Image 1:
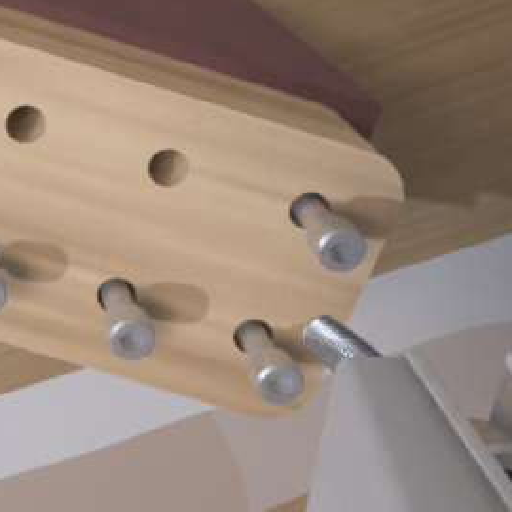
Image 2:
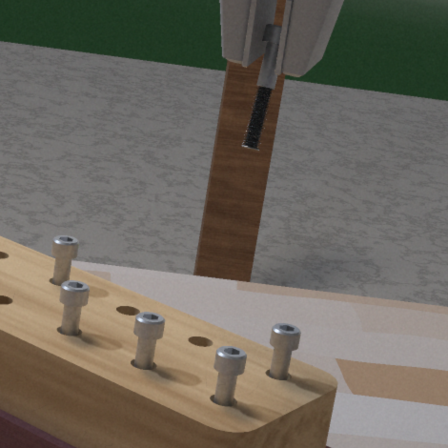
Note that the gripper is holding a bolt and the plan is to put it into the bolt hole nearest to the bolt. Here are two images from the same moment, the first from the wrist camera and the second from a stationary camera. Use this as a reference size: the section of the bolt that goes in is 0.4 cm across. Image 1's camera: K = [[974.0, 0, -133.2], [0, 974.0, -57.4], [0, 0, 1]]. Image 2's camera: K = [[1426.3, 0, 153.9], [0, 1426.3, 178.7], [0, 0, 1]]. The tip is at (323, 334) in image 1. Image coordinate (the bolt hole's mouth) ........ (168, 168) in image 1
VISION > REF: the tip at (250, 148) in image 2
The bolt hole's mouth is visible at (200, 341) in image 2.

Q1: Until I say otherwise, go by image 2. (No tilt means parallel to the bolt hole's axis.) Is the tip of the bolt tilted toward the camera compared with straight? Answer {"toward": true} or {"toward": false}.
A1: {"toward": true}

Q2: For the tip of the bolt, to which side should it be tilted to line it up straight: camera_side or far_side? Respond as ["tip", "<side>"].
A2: ["tip", "far_side"]

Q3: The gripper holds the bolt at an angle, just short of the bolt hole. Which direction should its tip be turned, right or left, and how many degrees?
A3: Right, 5 degrees

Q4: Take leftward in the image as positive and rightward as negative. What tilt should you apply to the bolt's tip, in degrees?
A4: -5°

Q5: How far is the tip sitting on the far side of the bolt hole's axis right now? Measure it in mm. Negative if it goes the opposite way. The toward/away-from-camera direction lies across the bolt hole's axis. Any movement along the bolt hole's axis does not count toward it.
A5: 3.7

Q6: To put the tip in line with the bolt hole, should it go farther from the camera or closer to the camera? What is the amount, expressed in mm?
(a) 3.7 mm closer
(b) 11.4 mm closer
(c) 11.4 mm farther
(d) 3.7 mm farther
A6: a

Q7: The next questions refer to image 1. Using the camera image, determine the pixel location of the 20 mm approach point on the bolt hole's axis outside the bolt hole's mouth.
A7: (211, 243)

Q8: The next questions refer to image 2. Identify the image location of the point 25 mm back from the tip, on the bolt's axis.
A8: (278, 34)

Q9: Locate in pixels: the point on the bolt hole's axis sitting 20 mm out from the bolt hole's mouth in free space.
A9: (214, 256)

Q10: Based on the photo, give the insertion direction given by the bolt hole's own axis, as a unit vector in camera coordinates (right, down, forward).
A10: [-0.14, 0.95, 0.28]

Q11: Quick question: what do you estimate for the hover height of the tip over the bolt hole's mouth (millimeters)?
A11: 44.2 mm

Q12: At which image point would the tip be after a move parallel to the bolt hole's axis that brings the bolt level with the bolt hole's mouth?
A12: (218, 338)

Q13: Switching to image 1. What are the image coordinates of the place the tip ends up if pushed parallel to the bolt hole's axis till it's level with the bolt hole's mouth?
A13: (190, 137)
